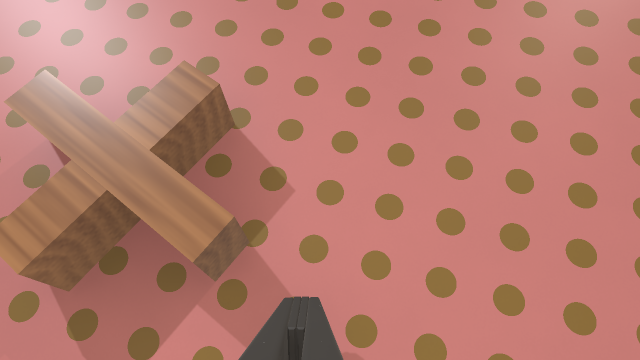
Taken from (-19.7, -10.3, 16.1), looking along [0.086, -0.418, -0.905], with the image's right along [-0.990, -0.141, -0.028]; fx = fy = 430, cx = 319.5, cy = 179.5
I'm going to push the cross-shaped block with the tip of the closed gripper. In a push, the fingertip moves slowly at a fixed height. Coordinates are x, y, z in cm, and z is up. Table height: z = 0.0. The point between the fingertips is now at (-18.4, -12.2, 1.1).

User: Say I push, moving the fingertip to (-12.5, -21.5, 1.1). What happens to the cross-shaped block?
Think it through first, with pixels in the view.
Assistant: The push goes from (302, 315) to (203, 78).
In the view, it goes mostly up.
The center of mass is at (128, 172). Projected to the push's height, it's at (132, 176).
The push's line passes right of the center of mass.
Pushing up, right of the center of mass, turns it counterclockwise.
Answer: It slides, and turns counterclockwise by about 55° (seen from above).
